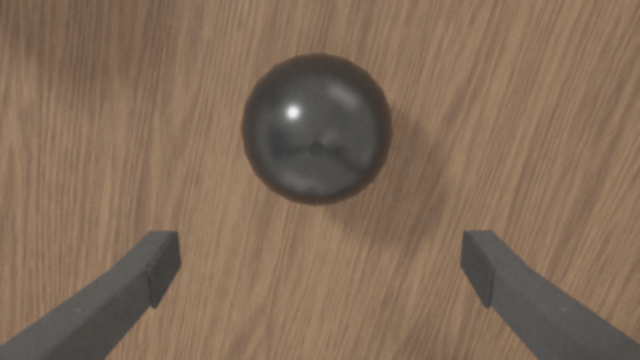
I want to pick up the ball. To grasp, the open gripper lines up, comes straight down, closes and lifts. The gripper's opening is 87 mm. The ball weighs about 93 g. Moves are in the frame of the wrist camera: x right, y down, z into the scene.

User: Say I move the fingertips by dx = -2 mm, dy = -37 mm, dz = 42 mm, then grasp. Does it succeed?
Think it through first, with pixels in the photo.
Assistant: Open fingertips: [207, 140] and [425, 140]
Their height above the table: 55 mm
Way in: clear.
The fingers overlap it by 12 mm from their tips.
They meet a corner or a slope.
That's too steep for friction to hold.
Answer: No

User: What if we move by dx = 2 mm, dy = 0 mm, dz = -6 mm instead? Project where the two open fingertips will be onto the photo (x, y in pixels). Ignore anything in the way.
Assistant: [181, 251] and [474, 250]

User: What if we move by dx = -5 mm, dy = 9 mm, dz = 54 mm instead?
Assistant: [207, 251] and [411, 251]

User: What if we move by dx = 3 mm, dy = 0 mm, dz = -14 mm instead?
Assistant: [177, 255] and [487, 254]

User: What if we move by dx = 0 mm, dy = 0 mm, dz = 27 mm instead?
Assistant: [202, 237] and [438, 237]
